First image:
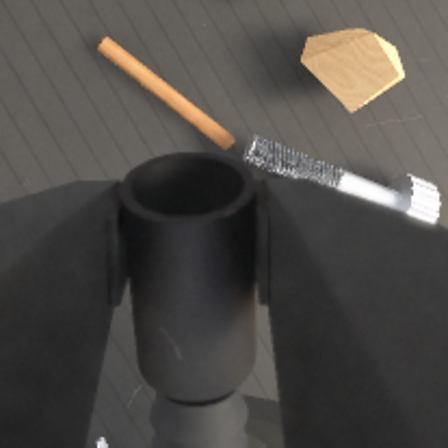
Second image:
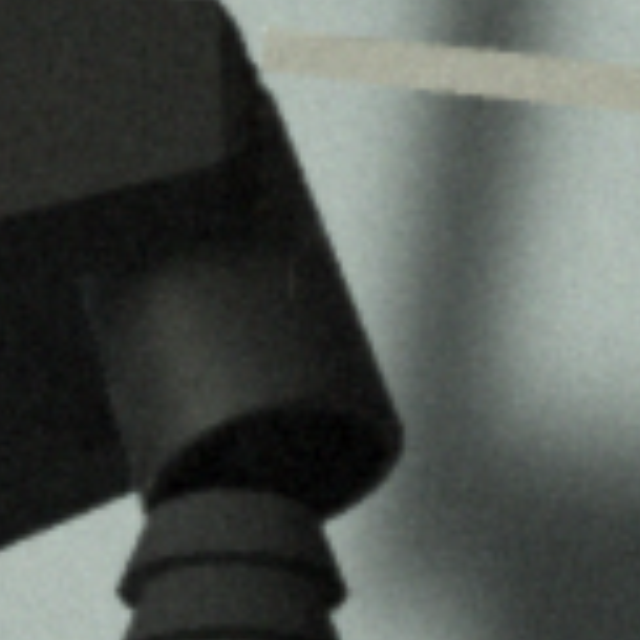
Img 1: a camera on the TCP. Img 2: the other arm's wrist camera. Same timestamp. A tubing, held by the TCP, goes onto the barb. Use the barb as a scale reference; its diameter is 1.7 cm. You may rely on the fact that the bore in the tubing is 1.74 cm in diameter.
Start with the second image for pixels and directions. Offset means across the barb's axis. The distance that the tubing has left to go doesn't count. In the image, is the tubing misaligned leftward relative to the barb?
No
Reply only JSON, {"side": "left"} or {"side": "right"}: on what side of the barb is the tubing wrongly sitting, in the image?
{"side": "right"}
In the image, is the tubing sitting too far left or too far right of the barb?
Right
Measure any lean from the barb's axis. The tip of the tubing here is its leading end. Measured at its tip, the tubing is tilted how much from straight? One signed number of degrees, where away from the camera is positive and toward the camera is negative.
-5°
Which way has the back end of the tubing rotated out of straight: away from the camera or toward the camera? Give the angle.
Away from the camera, 5°
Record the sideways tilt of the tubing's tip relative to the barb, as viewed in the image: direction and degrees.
Right, 16°
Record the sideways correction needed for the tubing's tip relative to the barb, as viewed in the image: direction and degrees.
Left, 16°
